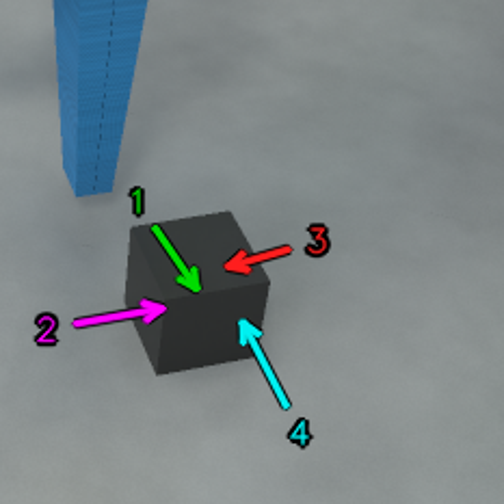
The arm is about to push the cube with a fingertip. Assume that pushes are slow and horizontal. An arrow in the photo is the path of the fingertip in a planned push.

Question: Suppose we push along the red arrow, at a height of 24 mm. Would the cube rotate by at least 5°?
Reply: No.

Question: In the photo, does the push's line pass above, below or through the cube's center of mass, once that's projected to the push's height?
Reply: Through it

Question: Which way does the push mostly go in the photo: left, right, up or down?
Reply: left

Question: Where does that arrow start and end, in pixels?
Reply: From [288, 249] to [228, 266]
